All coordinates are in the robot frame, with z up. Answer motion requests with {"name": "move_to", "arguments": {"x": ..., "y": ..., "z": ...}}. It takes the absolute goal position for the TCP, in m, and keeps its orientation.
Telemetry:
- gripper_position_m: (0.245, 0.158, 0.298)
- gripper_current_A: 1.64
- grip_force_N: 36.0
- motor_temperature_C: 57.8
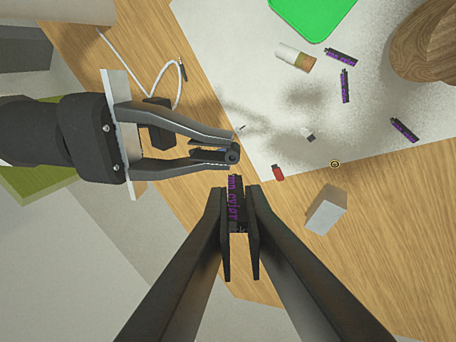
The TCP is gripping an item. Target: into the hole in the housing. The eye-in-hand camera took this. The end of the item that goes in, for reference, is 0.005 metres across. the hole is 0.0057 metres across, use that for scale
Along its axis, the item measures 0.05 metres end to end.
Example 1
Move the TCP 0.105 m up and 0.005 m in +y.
{"name": "move_to", "arguments": {"x": 0.245, "y": 0.163, "z": 0.403}}
